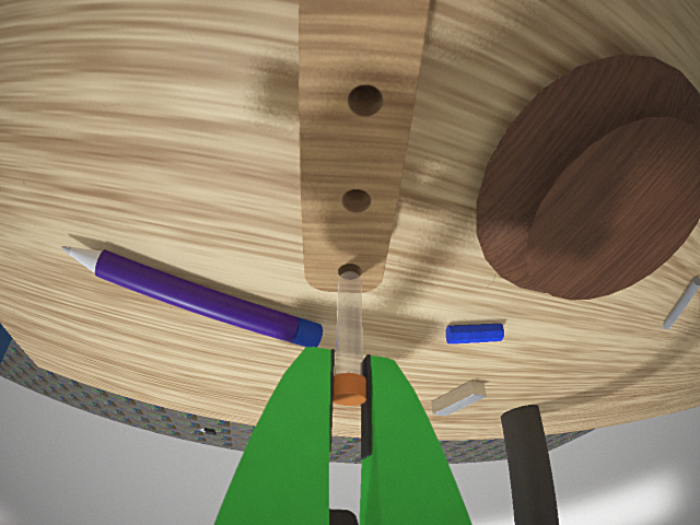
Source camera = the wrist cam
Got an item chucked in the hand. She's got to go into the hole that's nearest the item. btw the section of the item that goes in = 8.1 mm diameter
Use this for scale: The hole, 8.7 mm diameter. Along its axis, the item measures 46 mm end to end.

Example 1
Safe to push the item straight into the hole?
Yes. It's lined up and straight, so slide it straight in.
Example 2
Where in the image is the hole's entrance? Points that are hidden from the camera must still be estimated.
x=349, y=271
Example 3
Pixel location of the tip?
x=350, y=274
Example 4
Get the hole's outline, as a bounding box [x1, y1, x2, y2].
[337, 263, 362, 279]
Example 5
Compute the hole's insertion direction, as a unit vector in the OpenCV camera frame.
[0.01, -0.73, 0.68]
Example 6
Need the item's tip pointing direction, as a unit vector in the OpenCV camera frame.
[0.01, -0.73, 0.68]
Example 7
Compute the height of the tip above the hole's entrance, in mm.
1.5
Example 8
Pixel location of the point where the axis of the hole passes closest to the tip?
x=349, y=275
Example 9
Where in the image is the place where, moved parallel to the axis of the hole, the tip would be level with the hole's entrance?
x=350, y=271
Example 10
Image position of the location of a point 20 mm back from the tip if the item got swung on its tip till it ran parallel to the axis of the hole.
x=349, y=322
